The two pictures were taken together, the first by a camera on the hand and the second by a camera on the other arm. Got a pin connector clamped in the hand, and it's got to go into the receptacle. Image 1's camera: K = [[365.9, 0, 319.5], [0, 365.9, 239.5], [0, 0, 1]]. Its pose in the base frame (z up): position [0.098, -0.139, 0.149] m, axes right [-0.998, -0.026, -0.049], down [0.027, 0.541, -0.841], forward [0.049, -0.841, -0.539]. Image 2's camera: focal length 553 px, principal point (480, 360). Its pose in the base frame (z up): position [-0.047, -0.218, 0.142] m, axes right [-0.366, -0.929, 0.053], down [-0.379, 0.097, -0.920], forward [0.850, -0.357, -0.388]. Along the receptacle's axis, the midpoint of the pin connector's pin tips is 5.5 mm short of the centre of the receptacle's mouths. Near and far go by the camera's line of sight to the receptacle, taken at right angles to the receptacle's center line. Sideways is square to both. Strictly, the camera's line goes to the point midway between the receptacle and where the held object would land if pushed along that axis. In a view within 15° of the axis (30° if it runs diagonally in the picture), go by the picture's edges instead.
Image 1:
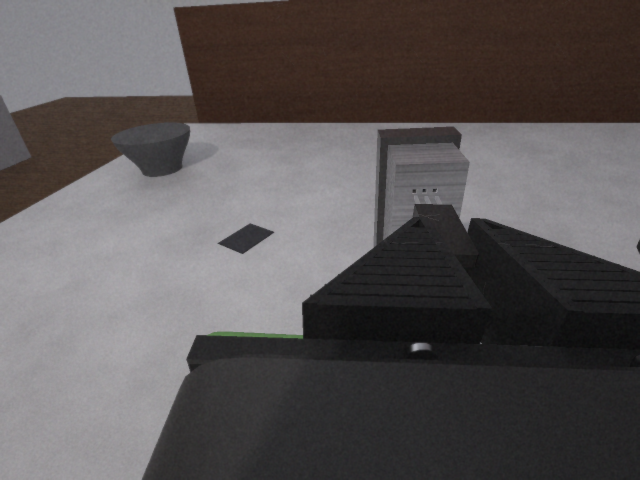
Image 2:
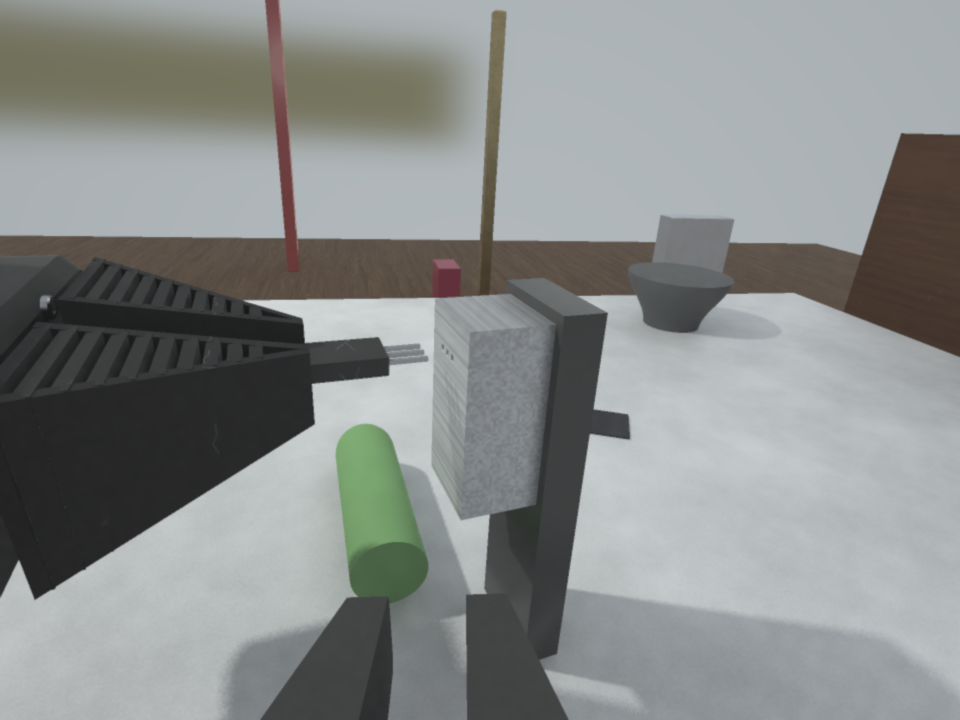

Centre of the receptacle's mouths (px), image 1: (424, 191)
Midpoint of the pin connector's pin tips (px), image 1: (426, 197)
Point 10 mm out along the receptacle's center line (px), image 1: (431, 204)
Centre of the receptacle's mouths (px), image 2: (447, 352)
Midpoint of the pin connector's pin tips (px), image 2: (423, 352)
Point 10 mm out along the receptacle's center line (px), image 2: (405, 356)
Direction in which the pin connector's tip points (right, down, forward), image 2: [0.94, -0.09, 0.34]
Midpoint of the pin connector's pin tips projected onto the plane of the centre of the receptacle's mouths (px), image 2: (446, 350)
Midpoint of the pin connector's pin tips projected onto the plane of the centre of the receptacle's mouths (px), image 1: (422, 190)

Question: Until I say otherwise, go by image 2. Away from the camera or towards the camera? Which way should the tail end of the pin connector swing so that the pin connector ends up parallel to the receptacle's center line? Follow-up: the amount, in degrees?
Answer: Towards, 1.0°
